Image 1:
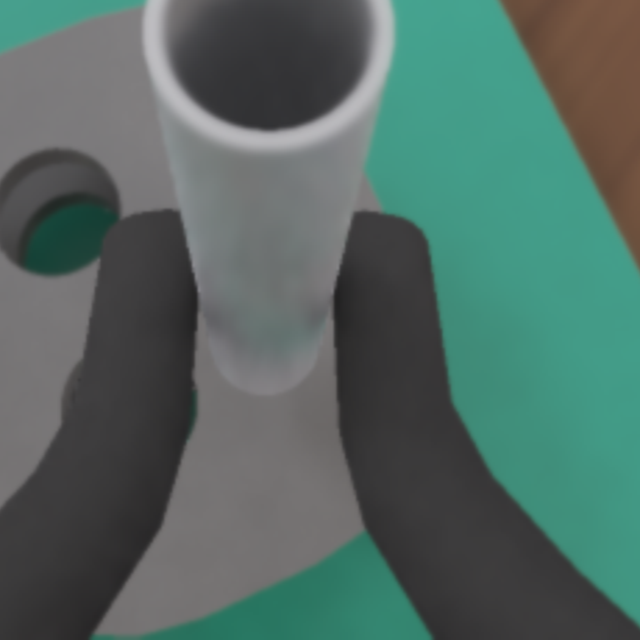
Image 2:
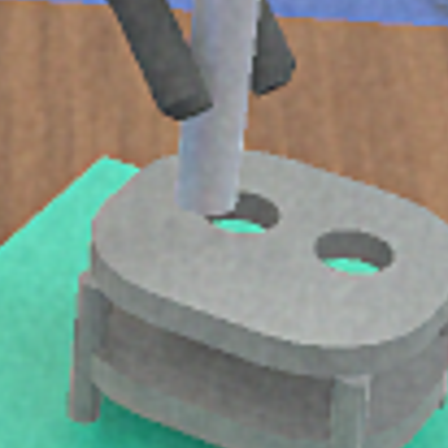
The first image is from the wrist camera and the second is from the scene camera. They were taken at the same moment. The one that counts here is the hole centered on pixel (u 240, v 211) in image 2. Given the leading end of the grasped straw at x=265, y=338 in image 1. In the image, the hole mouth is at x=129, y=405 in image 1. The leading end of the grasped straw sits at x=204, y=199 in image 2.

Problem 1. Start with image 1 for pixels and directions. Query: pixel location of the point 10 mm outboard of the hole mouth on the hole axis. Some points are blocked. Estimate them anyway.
x=119, y=391
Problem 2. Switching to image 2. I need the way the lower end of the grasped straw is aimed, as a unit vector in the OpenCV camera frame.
[-0.02, 0.87, 0.50]
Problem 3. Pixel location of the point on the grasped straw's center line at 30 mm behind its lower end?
x=224, y=19
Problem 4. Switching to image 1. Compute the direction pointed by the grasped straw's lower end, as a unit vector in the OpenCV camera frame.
[-0.03, 0.38, 0.93]
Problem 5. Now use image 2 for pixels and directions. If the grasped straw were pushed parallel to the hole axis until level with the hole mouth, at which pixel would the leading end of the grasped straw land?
x=199, y=247
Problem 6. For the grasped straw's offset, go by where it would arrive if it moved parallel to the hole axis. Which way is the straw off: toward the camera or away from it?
Toward the camera, 11.0 mm.
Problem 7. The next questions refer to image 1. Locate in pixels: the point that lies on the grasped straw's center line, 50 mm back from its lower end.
x=267, y=186
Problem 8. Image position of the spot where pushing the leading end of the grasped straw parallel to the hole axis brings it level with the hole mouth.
x=265, y=353
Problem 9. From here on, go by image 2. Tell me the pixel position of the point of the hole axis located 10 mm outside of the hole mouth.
x=247, y=155
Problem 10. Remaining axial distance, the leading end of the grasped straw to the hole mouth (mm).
8.4 mm
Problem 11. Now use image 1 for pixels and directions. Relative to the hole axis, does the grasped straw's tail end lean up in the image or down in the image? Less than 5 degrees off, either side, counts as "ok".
ok
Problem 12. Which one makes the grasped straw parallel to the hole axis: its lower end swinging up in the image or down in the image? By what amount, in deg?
0 degrees
